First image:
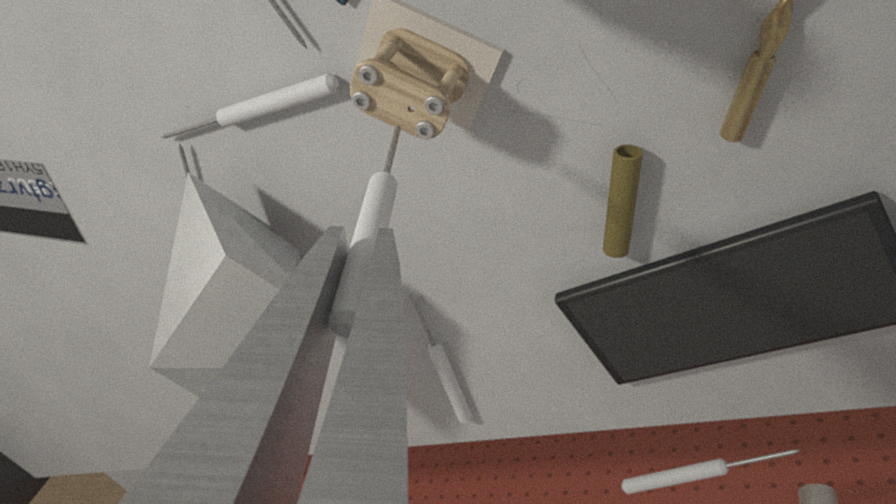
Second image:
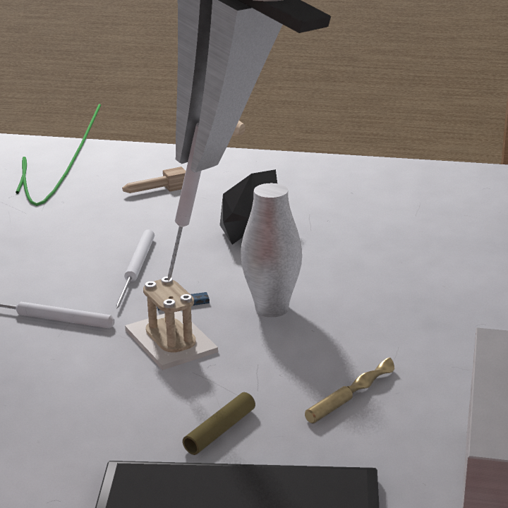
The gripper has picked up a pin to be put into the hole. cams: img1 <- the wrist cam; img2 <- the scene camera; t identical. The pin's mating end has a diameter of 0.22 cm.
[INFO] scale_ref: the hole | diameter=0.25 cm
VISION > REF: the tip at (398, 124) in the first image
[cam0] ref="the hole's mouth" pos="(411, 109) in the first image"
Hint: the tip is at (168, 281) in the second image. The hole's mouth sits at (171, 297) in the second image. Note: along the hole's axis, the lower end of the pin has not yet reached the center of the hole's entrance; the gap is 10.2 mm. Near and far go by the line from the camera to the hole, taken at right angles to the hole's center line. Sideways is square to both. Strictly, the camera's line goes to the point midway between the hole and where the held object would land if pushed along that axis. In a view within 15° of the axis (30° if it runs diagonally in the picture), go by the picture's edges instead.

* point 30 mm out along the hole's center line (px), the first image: (380, 156)
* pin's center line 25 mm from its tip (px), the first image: (389, 160)
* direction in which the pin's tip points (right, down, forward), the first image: [0.05, -0.58, 0.81]
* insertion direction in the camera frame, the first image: [0.27, -0.63, 0.72]
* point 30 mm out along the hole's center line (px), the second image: (168, 250)
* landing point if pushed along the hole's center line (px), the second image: (169, 297)
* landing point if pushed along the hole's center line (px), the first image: (408, 110)
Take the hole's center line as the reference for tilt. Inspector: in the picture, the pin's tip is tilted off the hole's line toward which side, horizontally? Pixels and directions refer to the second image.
Left
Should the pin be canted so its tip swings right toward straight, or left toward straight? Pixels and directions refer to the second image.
Right
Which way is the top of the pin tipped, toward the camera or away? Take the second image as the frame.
toward
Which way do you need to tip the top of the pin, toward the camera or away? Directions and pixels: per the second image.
away
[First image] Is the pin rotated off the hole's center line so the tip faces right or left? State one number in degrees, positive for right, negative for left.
-8.1
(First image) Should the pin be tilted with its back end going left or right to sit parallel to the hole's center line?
left
